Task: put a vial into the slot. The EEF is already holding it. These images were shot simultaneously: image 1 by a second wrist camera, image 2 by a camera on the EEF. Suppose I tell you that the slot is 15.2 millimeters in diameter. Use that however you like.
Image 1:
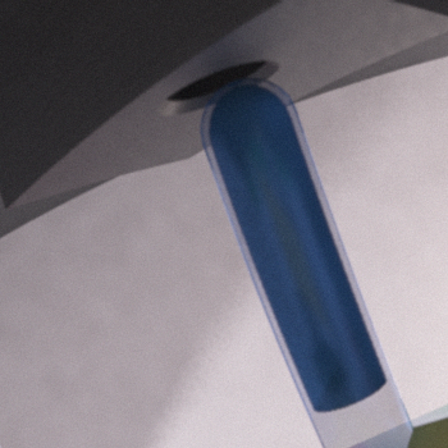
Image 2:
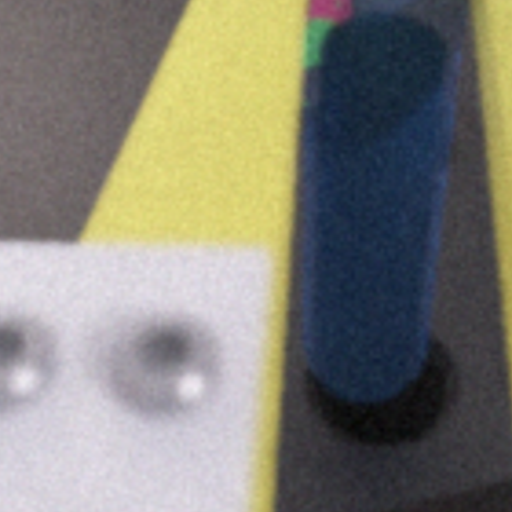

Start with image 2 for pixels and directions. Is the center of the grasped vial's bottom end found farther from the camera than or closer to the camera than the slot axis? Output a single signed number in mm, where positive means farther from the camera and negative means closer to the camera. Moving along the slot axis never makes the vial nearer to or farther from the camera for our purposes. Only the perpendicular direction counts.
1
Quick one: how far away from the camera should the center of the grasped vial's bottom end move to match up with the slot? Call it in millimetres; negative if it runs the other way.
-1
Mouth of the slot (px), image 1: (218, 88)
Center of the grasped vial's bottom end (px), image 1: (235, 83)
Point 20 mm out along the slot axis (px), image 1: (264, 217)
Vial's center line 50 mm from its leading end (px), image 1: (354, 403)
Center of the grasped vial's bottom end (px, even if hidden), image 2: (363, 372)
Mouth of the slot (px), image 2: (382, 379)
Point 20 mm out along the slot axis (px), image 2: (390, 263)
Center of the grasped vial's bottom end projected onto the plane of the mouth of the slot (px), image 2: (362, 373)
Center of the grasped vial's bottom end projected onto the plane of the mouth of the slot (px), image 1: (234, 82)
